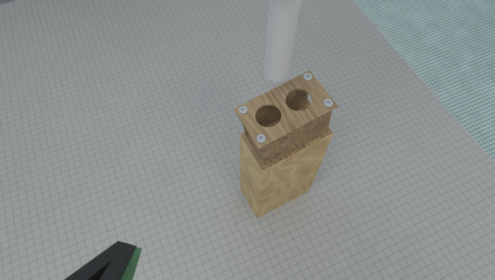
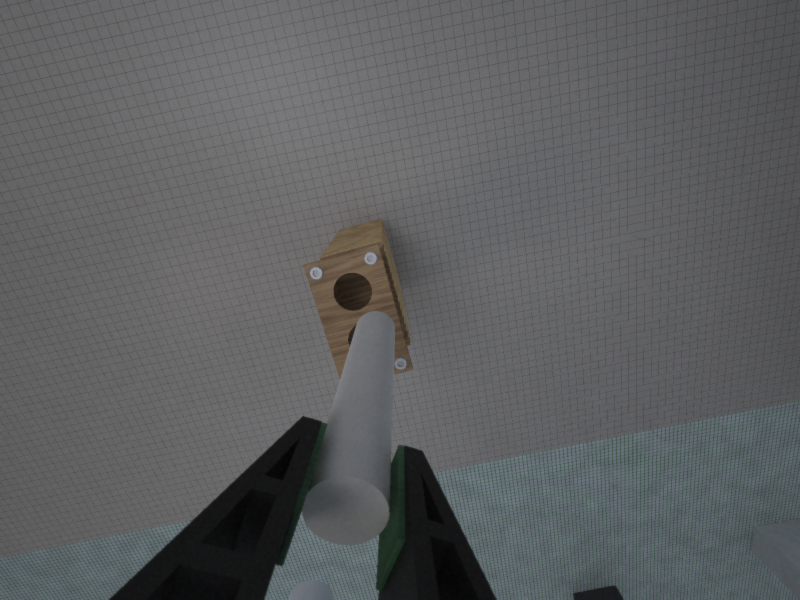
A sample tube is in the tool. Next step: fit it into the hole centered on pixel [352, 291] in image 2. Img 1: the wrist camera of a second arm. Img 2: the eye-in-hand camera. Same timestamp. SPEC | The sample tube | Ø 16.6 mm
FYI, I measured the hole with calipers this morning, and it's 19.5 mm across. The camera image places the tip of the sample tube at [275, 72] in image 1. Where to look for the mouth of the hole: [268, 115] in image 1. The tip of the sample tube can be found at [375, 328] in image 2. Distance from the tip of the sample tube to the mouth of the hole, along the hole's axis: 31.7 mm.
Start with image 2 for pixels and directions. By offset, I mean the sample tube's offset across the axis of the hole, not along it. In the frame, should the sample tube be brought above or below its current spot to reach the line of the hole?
Above
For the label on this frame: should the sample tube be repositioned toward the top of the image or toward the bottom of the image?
Top
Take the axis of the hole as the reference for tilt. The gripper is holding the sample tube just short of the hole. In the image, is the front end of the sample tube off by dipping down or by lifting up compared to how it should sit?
up
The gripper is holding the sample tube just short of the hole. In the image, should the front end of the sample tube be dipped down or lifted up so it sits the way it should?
down
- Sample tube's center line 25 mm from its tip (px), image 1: [279, 47]
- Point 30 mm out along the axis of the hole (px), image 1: [265, 93]
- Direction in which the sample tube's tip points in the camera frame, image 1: [-0.01, 0.45, 0.89]
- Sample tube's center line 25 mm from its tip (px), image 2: [371, 354]
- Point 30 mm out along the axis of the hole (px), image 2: [344, 303]
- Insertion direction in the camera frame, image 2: [-0.01, -0.19, 0.98]
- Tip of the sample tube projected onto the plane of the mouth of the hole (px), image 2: [378, 312]
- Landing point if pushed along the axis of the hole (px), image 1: [277, 97]
